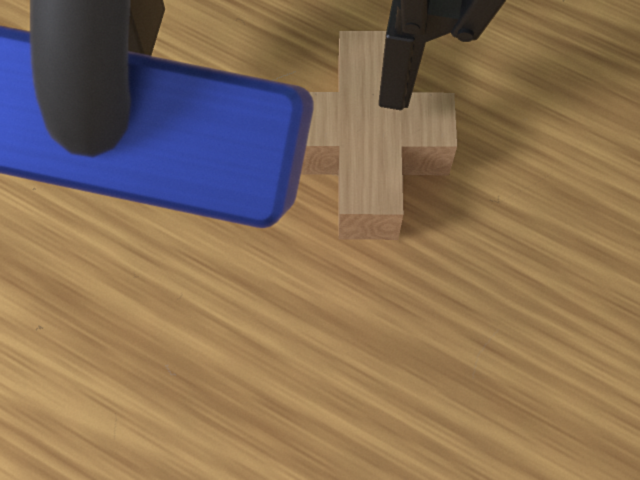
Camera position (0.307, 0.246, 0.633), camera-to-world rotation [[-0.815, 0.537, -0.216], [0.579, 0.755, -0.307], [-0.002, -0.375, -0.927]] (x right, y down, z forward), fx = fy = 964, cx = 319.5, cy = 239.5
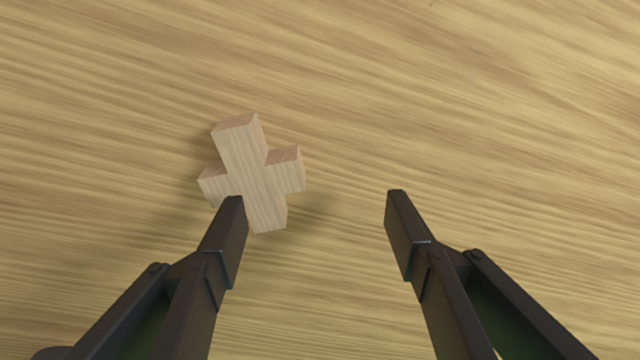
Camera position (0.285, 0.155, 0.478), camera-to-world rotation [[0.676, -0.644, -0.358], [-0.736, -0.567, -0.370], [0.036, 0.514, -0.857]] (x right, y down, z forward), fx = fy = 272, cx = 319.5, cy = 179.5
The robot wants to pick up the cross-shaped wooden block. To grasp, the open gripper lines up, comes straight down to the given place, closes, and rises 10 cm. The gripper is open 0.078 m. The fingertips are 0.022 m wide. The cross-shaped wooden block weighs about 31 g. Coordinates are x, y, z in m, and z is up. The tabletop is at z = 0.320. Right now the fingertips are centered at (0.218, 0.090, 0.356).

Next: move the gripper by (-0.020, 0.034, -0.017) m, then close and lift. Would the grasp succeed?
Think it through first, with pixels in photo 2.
Open fingertips: (183, 185) and (315, 180)
Their height above the table: 0.019 m
Way in: clear.
The fingers overlap it by 0.003 m from their tips.
Width at the pads: 0.060 m
Once gripped, the pads press on it head-on.
Weight: about 31 g
Center of mass: (255, 175), 0.000 m horizontally from the middle of where it's gripped
The pads can hold that.
Answer: Yes.
